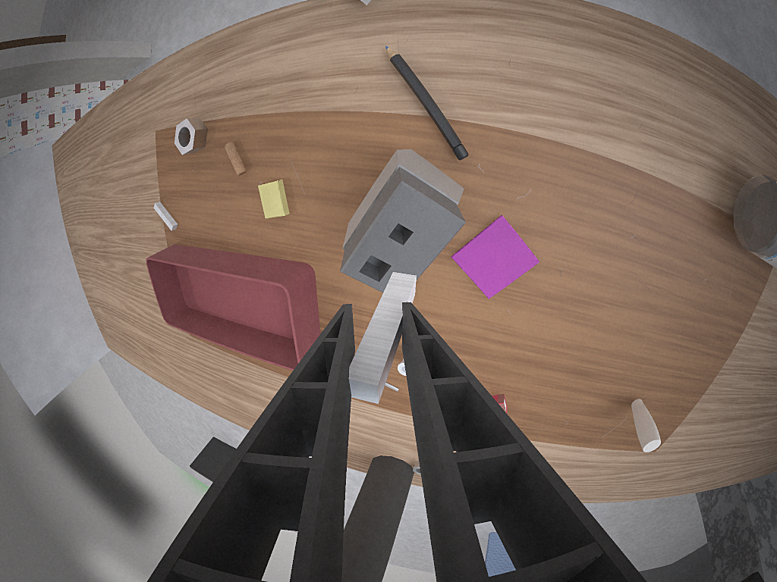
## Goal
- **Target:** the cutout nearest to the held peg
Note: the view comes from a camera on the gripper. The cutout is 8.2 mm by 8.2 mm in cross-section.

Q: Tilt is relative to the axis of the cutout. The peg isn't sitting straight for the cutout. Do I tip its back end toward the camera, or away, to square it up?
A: Away

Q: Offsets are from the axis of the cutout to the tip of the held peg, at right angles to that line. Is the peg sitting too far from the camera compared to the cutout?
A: No

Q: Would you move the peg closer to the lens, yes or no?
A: No

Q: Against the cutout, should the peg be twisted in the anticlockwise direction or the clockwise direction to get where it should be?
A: clockwise

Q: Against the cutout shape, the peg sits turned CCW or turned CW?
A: CCW

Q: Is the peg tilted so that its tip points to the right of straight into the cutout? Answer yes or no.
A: yes

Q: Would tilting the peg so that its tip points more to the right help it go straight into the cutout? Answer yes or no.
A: no
